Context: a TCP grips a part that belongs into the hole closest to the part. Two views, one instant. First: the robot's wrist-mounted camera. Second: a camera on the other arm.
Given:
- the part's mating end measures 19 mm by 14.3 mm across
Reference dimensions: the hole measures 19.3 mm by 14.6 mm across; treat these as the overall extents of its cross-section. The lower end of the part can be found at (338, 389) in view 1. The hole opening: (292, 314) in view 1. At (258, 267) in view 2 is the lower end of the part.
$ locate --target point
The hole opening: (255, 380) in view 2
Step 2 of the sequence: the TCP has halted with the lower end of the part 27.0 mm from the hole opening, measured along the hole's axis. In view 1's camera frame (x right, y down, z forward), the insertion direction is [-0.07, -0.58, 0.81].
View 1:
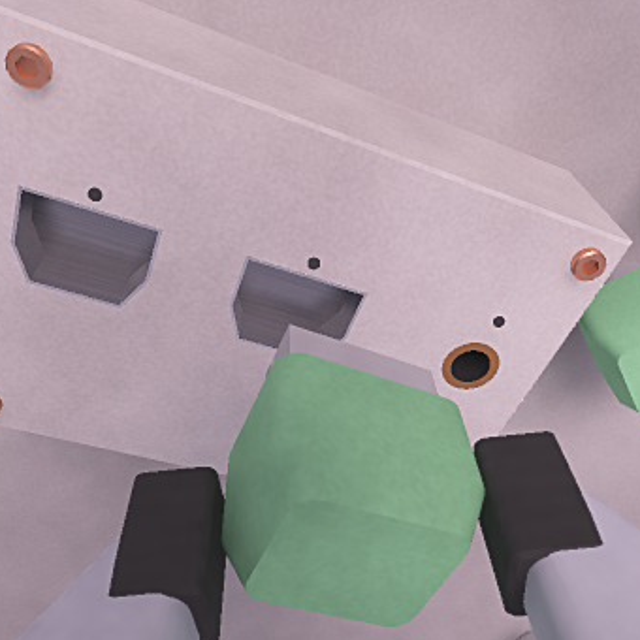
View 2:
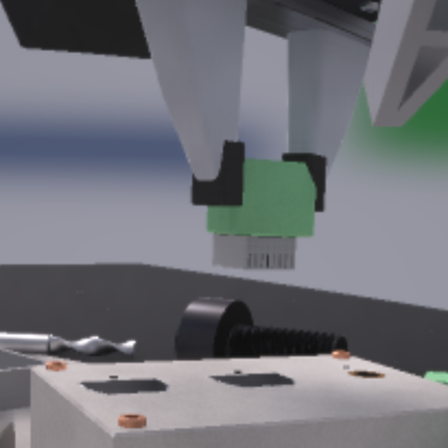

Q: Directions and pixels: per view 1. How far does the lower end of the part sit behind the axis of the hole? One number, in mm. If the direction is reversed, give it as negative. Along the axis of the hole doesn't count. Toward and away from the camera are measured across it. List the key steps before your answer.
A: View 1: leading end at (338, 389), hole at (292, 314)
View 2: leading end at (258, 267), hole at (255, 380)
Let g be the gap along the axis, d the offset away from view 1's camera, and s the offset to the right in view 1
s ≈ 6.0 mm
In view 1 it looks 9.6 mm out along the axis: 0.54 g + 0.84 d - 0.04 s = 9.6
In view 2 it looks 28.1 mm out along the axis: 0.98 g - 0.12 d + 0.15 s = 28.1
Solving: g = 27.1 mm, d = -5.7 mm
So: -5.7

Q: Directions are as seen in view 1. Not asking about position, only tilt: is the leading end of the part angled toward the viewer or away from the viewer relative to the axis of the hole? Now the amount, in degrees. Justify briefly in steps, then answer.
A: If it were straight, the part would be seen about 40° from end-on
It's seen about 40° from end-on
Its rear end leans 40 - 40 = 0°
So: 0°

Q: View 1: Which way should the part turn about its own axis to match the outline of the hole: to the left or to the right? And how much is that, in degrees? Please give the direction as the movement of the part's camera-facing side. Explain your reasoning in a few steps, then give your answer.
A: Across its leading end, its midline runs from (267, 368) to (404, 410)
Matched to the hole, that would run from (266, 370) to (406, 407)
So it's rolled about 3° to the right
So: 3° left

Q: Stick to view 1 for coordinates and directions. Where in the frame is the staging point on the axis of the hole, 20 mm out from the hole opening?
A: (293, 392)

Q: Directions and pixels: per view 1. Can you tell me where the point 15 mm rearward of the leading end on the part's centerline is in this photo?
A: (347, 477)

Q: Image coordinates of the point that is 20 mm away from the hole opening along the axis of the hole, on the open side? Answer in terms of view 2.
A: (259, 298)

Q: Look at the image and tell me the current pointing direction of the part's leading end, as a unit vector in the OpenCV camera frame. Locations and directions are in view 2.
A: [-0.04, 0.98, 0.17]

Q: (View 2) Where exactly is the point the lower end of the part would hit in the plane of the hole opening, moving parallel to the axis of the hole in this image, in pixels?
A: (253, 373)

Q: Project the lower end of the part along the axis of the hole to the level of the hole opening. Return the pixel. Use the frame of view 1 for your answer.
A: (327, 281)

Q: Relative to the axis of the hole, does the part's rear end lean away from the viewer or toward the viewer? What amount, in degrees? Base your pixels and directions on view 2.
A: 0°
